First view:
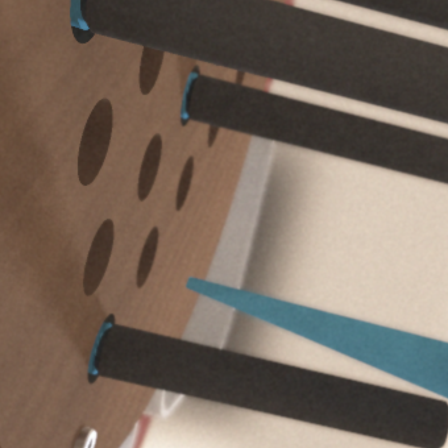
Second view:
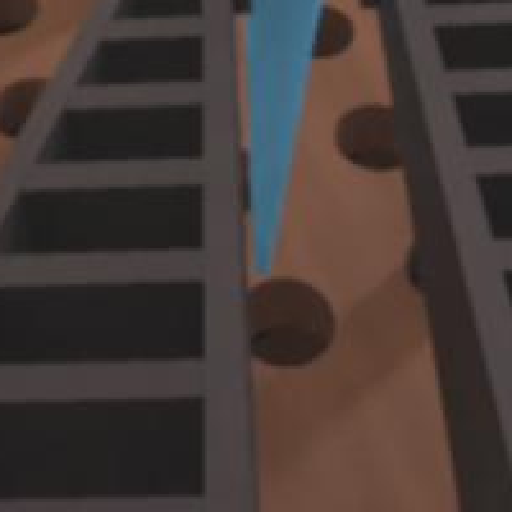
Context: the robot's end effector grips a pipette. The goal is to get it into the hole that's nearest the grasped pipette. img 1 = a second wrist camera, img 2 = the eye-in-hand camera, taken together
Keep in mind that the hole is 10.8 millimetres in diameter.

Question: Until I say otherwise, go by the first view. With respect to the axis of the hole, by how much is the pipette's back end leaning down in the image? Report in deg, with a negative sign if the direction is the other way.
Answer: 5
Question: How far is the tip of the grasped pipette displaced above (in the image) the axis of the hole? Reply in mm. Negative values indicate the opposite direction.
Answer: -0.5
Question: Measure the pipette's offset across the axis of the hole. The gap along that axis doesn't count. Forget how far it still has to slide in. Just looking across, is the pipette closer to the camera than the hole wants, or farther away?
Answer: closer
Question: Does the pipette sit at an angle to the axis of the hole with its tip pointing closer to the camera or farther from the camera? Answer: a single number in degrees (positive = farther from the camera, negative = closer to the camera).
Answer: -3
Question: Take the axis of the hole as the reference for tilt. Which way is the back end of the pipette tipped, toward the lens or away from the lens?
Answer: Away from the lens
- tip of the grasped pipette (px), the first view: (187, 282)
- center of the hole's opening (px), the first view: (99, 257)
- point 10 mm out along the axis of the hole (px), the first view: (172, 274)
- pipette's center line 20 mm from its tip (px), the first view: (332, 330)
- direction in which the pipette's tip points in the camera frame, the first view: [-0.94, -0.33, -0.12]
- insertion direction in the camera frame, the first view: [-0.97, -0.24, -0.08]
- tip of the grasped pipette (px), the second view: (261, 268)
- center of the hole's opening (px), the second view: (284, 321)
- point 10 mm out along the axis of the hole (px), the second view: (280, 253)
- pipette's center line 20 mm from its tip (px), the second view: (272, 117)
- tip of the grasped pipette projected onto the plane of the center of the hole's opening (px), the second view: (267, 358)
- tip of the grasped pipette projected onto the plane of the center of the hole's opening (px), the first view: (88, 258)
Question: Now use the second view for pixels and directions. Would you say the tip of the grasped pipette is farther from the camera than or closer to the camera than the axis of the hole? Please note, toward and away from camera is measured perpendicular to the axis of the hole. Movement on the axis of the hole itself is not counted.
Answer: closer
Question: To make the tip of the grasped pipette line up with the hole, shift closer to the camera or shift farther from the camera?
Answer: farther
